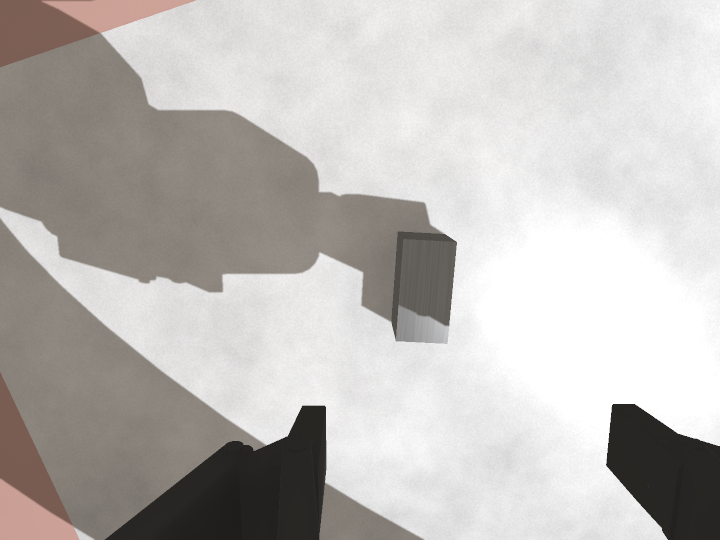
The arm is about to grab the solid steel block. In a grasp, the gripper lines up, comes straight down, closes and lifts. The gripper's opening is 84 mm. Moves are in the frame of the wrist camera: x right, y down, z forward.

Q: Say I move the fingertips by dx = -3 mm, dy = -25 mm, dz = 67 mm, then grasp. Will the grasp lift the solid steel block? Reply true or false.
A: false
